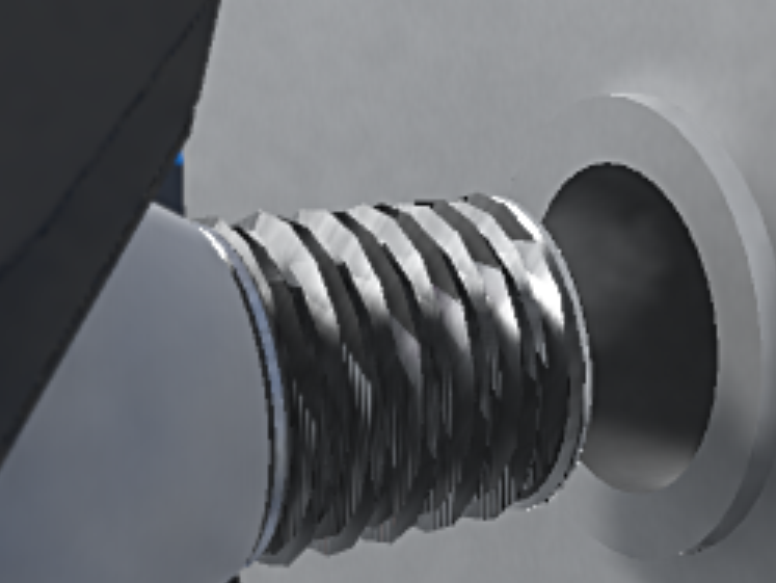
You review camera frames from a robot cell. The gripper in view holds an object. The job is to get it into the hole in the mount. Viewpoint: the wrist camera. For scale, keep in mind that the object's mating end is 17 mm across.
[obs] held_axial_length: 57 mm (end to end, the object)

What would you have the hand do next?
It's lined up and straight, so guide it straight in.
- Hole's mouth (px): (617, 328)
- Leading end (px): (512, 351)
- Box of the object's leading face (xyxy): [440, 204, 593, 497]
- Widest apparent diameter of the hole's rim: 332 px
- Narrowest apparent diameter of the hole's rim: 184 px
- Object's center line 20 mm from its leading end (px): (125, 409)
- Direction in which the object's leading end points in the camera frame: [0.75, -0.10, 0.65]
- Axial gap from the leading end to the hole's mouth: 7 mm
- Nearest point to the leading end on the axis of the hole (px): (511, 344)
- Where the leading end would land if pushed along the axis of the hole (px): (617, 336)
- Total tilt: 1 degree
